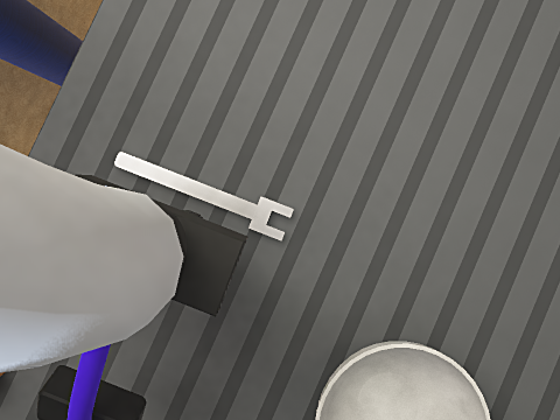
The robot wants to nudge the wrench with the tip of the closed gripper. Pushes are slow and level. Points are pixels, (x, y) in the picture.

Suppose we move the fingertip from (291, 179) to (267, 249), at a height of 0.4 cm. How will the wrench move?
It slides, and turns clockwise by about 30° (seen from above).
